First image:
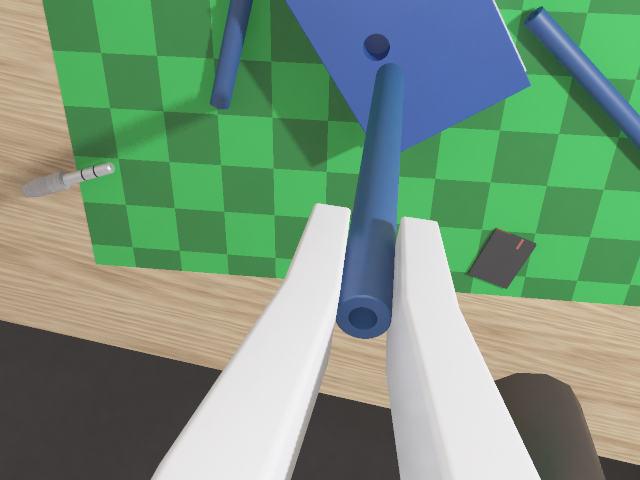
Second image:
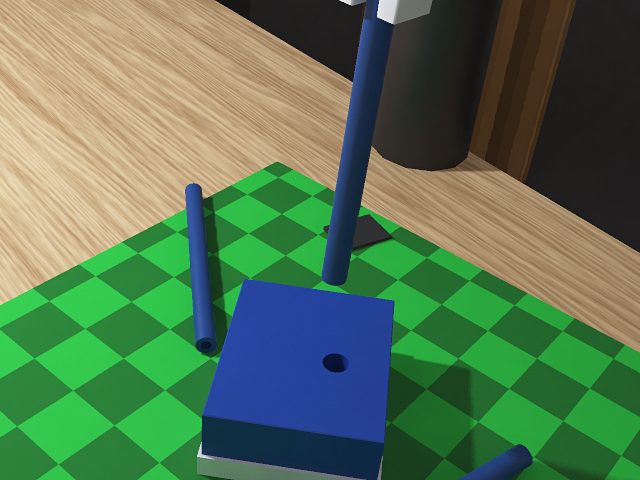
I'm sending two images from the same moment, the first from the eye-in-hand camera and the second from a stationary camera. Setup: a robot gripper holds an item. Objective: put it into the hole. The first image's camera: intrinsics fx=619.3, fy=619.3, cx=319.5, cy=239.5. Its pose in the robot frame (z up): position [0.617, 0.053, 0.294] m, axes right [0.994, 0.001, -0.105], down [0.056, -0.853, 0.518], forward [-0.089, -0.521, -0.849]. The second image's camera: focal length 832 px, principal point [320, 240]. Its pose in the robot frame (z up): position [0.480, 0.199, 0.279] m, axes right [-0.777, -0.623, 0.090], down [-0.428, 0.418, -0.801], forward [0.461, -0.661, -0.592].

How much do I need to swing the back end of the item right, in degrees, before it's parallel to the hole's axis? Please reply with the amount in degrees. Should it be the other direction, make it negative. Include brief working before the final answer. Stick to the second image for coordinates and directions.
Tip at [333, 277]
50 mm back along its center line: [353, 168]
If it were straight, that would be at [348, 167]
The difference has a component of 5.0 px right
At about 2.83 px/mm, that's 5.0 / 2.83 = 1.8 mm
Its back end leans asin(1.8 / 50) = 2° that way, so its tip points left
=> -2

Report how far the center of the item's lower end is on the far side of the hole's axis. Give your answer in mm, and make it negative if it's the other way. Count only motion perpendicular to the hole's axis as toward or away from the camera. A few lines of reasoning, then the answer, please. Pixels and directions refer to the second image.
The second image: tip at [333, 277], hole at [335, 362]
The first image: tip at [390, 77], hole at [376, 47]
Let g be the gap along the axis, d the offset away from the second image's camera, and s the offset to the right in the second image
s ≈ -5.4 mm
In the second image it looks 32.3 mm out along the axis: 0.71 g + 0.7 d + 0.01 s = 32.3
In the first image it looks 5.9 mm across the axis (right is positive): 0.59 d - 0.81 s = 5.9
Solving: g = 43.0 mm, d = 2.6 mm
=> 2.6

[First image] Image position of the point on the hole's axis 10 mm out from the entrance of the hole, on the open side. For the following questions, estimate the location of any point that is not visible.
[375, 53]

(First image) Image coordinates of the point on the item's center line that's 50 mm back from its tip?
[383, 133]

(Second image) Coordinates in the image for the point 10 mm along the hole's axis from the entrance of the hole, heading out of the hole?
[338, 345]

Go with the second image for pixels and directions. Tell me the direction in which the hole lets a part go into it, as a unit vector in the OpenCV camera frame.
[-0.09, 0.80, 0.59]

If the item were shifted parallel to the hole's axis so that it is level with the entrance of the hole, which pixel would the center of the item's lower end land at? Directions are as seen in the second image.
[323, 356]

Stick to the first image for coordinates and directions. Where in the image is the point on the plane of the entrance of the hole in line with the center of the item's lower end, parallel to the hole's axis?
[391, 46]

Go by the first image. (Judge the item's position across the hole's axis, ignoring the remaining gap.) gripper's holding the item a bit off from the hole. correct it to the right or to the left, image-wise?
to the left

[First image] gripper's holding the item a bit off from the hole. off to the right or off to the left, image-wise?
to the right
